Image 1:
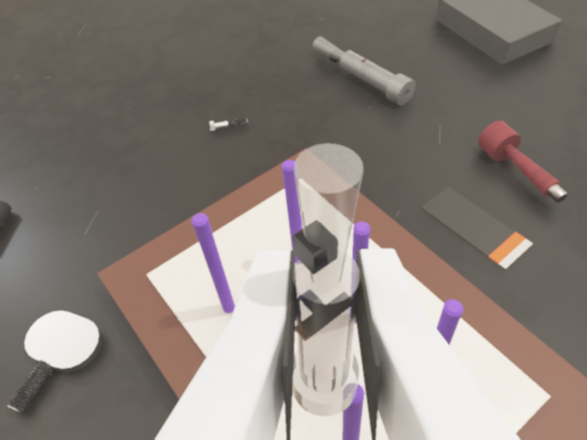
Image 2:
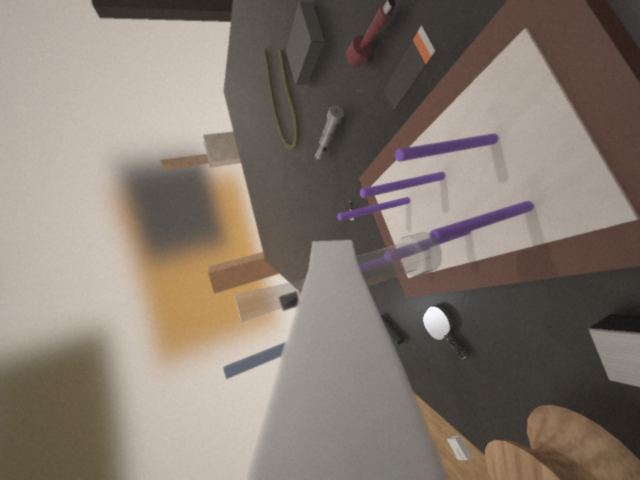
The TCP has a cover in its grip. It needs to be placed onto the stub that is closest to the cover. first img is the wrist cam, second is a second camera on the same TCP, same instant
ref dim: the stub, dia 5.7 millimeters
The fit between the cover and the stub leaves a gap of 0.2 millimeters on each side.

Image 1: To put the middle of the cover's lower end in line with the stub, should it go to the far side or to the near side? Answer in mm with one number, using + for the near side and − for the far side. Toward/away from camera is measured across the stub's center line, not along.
2
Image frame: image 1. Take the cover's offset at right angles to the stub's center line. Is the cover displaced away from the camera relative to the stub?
Yes
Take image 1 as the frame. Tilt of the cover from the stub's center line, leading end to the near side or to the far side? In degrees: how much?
0°
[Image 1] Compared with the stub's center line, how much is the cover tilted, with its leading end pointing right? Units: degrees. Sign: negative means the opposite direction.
-2
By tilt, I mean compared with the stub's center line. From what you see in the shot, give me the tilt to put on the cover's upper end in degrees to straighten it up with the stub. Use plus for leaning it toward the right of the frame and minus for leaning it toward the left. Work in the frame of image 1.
-2°
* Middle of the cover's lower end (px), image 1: (324, 383)
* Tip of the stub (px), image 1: (353, 391)
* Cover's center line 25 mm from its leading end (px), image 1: (324, 341)
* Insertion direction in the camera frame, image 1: [0.06, 0.63, 0.78]
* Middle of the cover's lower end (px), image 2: (426, 251)
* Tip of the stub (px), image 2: (432, 236)
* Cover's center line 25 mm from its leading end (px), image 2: (379, 265)
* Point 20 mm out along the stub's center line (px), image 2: (394, 249)
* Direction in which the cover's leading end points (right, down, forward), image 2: [0.91, -0.22, 0.35]
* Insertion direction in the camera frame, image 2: [0.91, -0.25, 0.34]
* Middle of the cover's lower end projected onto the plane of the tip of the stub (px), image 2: (427, 251)
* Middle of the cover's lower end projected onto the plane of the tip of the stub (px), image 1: (324, 383)
